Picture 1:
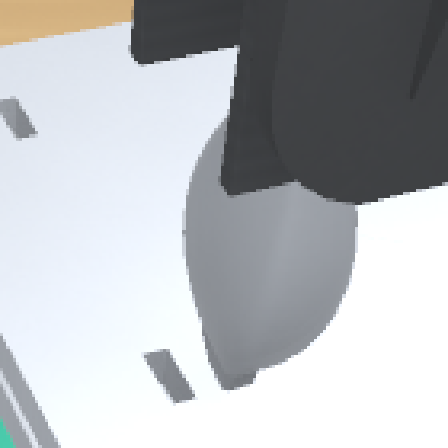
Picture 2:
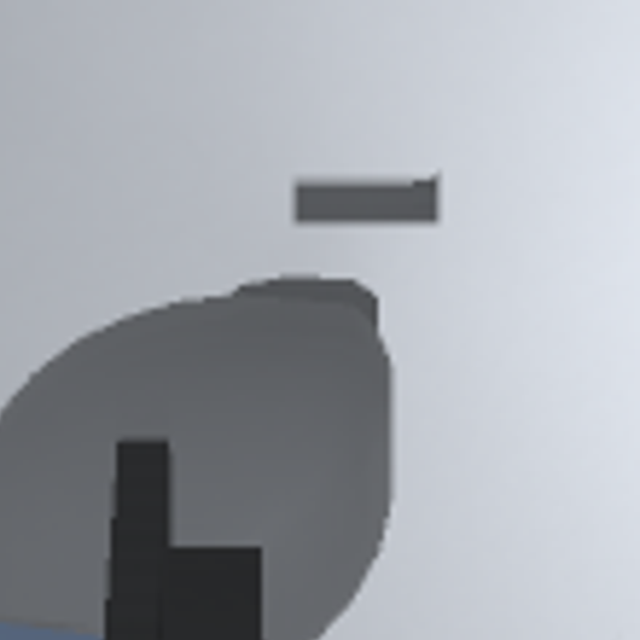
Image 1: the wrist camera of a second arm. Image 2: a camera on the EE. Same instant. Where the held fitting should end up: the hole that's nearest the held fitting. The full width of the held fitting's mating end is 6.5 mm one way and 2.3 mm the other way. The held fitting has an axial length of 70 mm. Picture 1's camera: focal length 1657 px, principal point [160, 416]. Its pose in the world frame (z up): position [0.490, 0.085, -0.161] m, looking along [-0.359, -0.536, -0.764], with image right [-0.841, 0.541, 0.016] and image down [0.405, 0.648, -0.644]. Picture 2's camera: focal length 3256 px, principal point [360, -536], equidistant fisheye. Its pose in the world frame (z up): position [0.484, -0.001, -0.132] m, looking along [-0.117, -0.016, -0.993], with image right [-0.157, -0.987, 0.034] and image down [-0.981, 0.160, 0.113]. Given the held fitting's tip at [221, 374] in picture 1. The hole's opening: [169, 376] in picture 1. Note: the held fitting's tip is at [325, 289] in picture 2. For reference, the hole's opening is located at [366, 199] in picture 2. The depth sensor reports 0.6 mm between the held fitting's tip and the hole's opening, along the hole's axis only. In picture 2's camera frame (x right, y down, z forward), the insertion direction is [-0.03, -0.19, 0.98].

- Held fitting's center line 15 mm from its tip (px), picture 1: [248, 292]
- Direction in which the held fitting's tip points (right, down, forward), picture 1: [-0.12, 0.44, 0.89]
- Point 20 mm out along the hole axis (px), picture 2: [384, 395]
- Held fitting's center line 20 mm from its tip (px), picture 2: [209, 457]
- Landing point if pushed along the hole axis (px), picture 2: [325, 283]
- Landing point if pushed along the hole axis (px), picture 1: [220, 379]
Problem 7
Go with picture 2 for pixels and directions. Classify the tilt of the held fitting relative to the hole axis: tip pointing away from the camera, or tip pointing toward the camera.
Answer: Away
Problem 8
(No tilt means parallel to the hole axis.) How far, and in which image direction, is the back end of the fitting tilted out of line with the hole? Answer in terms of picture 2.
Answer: 14.8° to the left
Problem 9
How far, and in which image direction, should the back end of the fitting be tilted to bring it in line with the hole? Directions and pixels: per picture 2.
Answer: 14.8° to the right
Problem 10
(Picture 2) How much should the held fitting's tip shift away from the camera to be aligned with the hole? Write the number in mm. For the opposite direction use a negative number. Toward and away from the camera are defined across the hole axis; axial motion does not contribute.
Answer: -4
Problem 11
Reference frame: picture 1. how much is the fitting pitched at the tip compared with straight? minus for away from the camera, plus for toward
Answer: -15.1°
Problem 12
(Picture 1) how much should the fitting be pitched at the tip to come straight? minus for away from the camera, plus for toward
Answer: +15.1°
